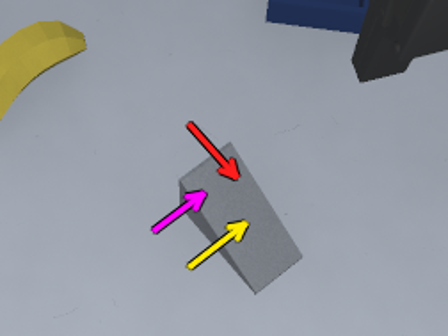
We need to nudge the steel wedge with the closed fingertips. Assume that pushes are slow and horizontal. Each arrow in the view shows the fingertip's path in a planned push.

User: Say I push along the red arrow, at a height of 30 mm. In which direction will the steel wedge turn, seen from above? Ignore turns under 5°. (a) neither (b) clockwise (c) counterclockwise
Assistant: b
